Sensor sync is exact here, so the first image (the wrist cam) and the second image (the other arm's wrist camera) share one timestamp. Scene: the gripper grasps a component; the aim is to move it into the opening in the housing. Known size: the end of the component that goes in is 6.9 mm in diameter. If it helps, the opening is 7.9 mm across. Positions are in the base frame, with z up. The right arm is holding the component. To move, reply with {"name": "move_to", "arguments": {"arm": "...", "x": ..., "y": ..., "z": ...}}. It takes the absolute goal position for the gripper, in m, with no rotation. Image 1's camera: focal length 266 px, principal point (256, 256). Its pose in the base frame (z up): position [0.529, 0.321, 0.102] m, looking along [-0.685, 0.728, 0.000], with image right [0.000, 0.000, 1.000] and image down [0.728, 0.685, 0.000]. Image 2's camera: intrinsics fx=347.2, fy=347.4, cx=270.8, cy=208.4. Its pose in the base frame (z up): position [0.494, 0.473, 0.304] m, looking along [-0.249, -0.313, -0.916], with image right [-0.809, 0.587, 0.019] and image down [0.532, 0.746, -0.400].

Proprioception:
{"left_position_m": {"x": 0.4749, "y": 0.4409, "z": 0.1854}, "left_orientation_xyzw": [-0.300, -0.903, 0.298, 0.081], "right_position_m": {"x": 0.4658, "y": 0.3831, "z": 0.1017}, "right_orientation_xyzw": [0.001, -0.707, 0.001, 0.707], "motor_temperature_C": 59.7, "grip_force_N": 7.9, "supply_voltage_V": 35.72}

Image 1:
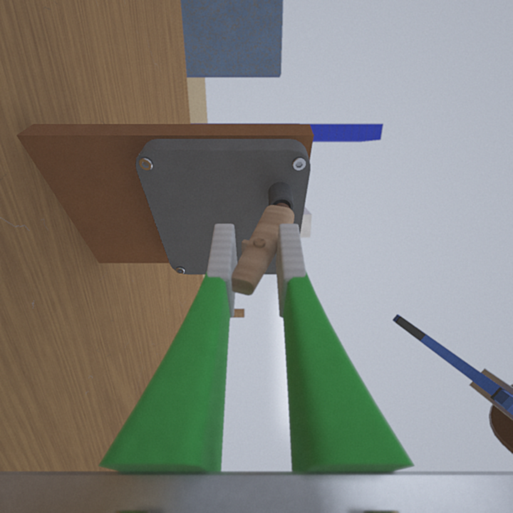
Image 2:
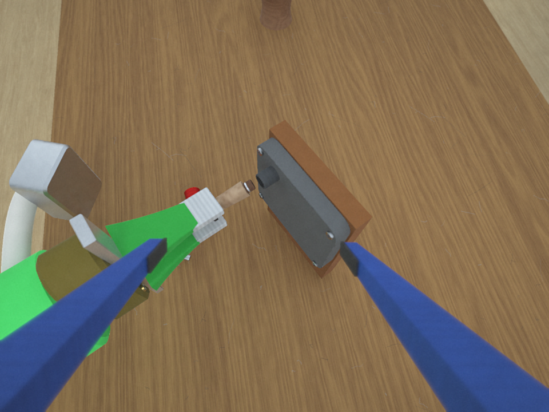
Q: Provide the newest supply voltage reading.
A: 35.72 V
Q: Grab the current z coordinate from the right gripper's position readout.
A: 0.1017 m
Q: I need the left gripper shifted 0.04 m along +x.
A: {"name": "move_to", "arguments": {"arm": "left", "x": 0.5149, "y": 0.4409, "z": 0.1854}}
